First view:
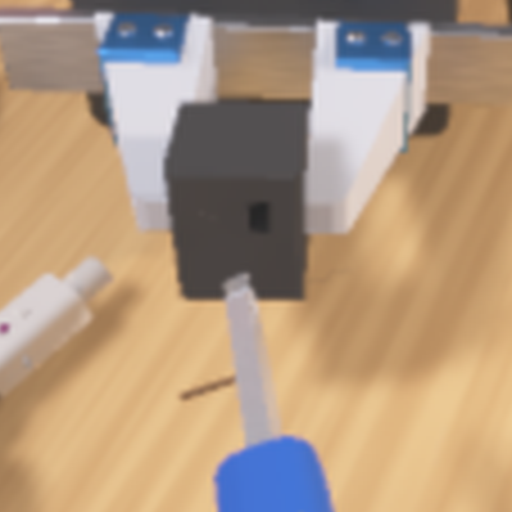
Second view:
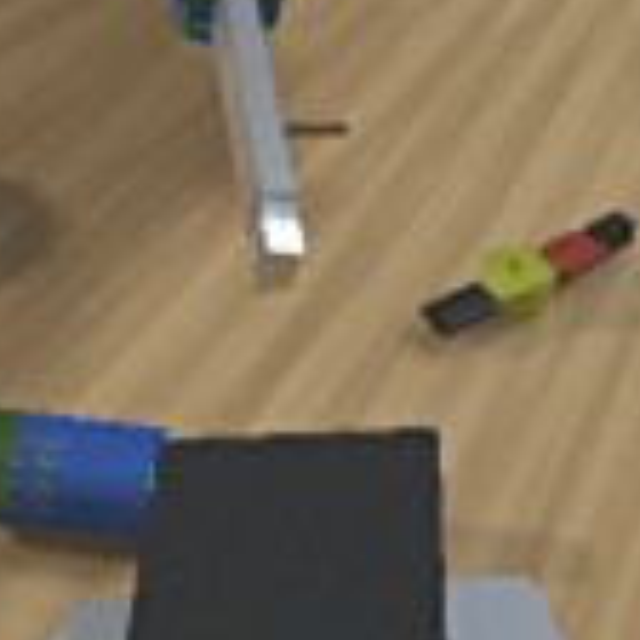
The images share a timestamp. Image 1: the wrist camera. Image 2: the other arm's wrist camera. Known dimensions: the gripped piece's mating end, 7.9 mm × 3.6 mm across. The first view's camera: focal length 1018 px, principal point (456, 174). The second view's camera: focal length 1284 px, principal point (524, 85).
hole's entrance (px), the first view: (259, 218)
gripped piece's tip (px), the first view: (241, 293)
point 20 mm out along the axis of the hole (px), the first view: (248, 295)
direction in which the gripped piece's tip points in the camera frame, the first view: [-0.27, -0.49, 0.83]
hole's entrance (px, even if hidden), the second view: (262, 497)
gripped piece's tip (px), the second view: (281, 272)
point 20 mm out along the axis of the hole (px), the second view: (277, 330)
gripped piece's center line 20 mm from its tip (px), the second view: (254, 130)
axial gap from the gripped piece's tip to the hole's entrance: 24.1 mm
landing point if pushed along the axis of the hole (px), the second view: (263, 467)
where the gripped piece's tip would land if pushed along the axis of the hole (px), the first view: (255, 199)
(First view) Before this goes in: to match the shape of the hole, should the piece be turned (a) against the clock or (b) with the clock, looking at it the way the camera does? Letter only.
b
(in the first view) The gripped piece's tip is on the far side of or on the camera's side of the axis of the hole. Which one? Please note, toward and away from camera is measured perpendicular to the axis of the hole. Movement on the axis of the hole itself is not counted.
camera's side
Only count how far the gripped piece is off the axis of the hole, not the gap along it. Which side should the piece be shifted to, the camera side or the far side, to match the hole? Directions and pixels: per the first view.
The far side, 4.4 mm.
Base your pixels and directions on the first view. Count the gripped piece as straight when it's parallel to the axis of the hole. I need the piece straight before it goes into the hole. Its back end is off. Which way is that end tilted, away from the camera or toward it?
Toward the camera.
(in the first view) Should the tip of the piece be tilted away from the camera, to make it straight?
No
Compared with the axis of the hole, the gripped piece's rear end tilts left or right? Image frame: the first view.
right
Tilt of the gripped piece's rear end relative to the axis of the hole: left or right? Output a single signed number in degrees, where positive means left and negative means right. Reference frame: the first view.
-10
